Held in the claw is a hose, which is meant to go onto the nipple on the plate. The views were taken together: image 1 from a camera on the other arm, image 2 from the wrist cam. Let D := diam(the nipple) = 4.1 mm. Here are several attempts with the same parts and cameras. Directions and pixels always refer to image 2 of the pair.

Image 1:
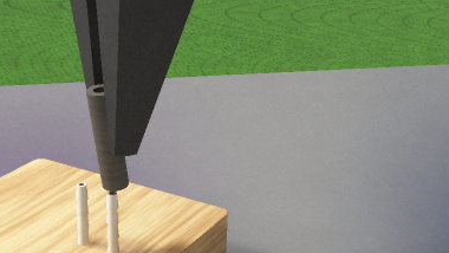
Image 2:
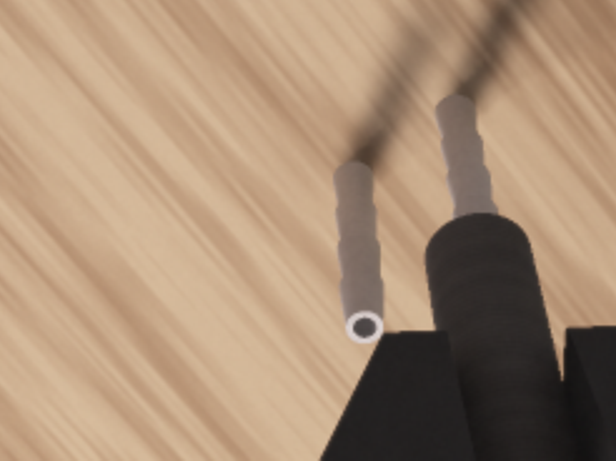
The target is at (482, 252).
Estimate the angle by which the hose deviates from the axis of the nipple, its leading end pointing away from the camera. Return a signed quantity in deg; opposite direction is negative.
-8
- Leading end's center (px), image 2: (477, 252)
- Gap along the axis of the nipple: 0.2 cm

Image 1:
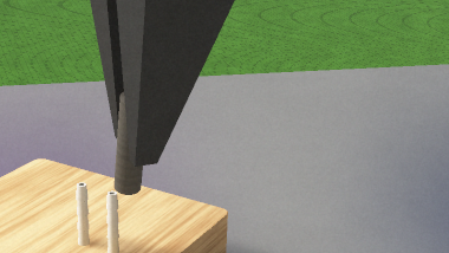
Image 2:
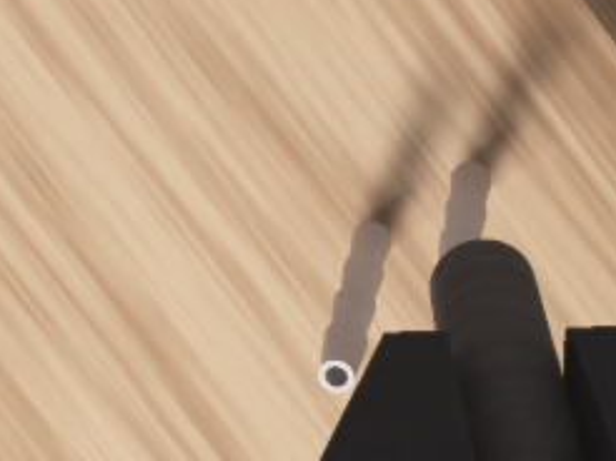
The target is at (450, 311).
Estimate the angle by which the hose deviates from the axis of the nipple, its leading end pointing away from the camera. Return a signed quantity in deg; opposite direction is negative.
2
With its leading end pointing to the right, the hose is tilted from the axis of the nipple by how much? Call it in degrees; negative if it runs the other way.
-11
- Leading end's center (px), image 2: (482, 285)
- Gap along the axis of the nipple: 0.3 cm

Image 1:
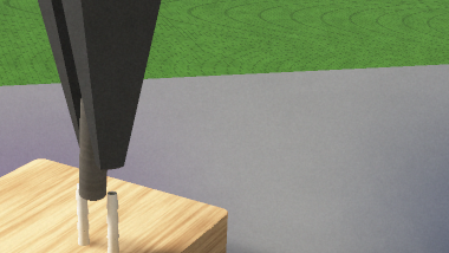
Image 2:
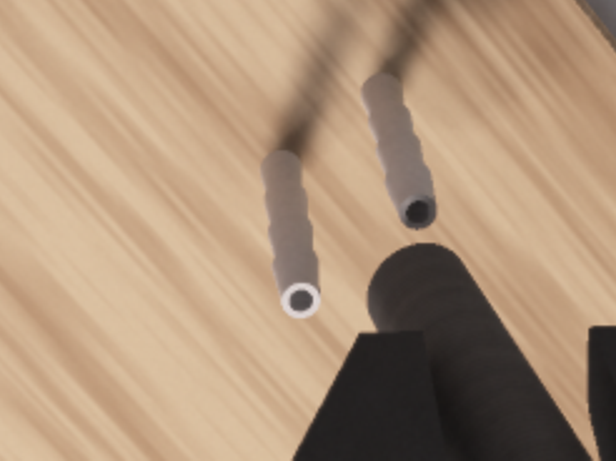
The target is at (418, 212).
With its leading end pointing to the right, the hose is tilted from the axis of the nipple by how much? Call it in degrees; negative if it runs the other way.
-9
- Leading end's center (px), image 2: (417, 290)
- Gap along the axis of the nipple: 0.1 cm

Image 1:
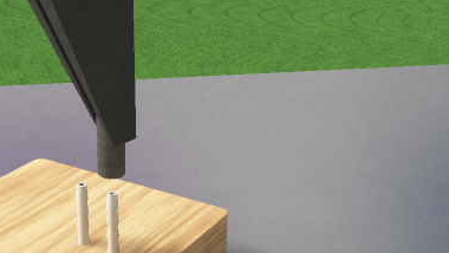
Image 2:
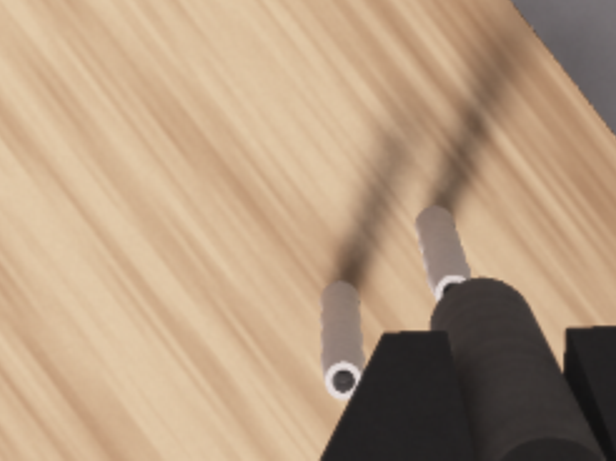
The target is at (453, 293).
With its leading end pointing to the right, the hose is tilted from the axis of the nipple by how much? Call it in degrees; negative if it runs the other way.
-1
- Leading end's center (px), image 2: (482, 330)
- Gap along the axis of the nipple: 0.8 cm

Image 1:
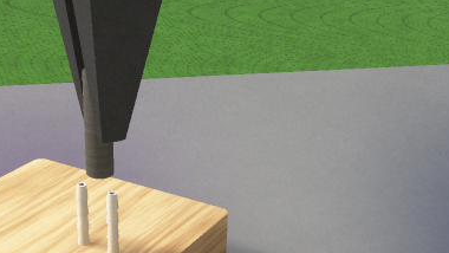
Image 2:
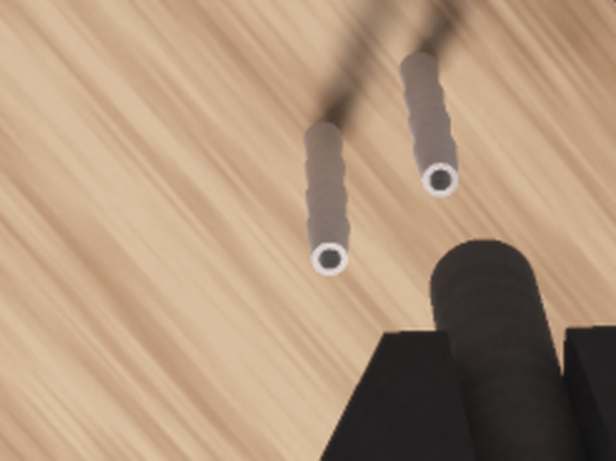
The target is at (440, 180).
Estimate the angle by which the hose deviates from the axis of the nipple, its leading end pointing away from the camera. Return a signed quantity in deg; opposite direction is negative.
0
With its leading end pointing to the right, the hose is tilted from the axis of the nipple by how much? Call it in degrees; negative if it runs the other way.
0
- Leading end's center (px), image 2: (482, 285)
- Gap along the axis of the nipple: 0.9 cm

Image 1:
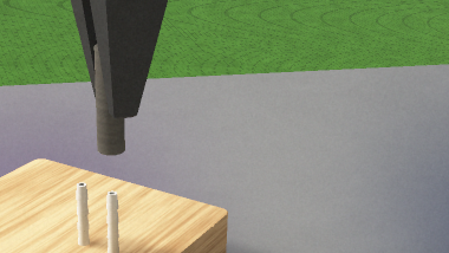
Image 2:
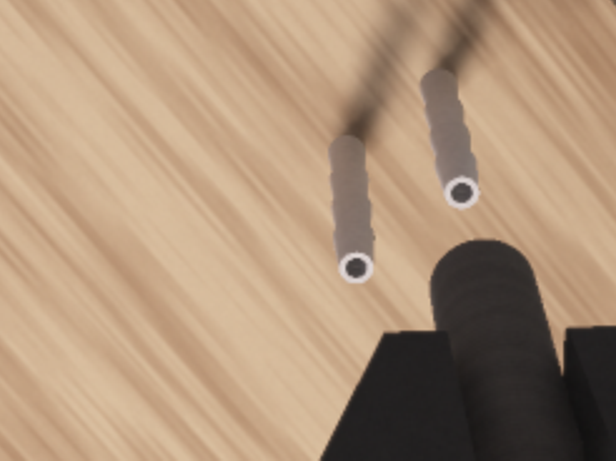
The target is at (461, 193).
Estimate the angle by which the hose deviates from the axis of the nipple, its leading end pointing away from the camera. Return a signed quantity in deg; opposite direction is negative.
0
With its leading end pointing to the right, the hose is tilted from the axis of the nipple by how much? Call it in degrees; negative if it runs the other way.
0
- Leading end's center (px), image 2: (482, 285)
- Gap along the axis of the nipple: 1.6 cm
